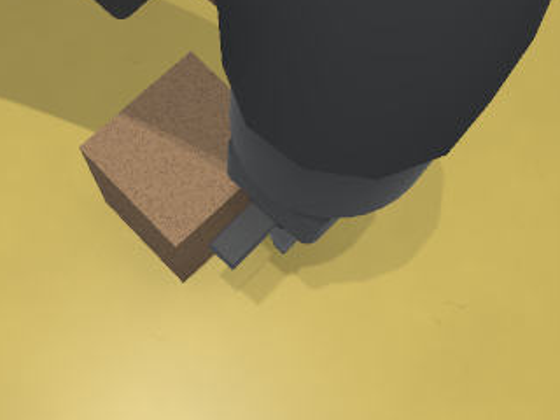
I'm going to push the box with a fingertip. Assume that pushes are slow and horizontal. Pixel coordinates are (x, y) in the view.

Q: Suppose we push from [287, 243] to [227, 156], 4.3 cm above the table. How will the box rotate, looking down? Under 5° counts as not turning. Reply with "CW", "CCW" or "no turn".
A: CCW

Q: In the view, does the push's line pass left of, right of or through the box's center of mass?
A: Right of it

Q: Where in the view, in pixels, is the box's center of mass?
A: [186, 176]

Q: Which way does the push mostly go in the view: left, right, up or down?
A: up
